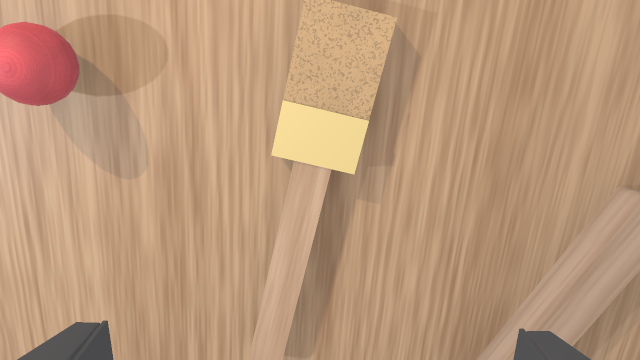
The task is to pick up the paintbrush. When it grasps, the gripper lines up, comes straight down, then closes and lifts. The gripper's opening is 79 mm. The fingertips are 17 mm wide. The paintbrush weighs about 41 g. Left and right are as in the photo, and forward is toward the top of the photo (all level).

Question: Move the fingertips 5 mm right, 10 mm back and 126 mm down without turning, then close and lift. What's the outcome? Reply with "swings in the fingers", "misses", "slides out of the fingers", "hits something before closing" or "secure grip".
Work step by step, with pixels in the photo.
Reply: Open fingertips: (247, 193) and (409, 196)
Their height above the table: 9 mm
Way in: clear.
The fingers overlap it by 3 mm from their tips.
Width at the pads: 19 mm
Once gripped, the pads press on it head-on.
Weight: about 41 g
Center of mass: (309, 174), 9 mm horizontally from the middle of where it's gripped
The pads can hold that.
Answer: secure grip
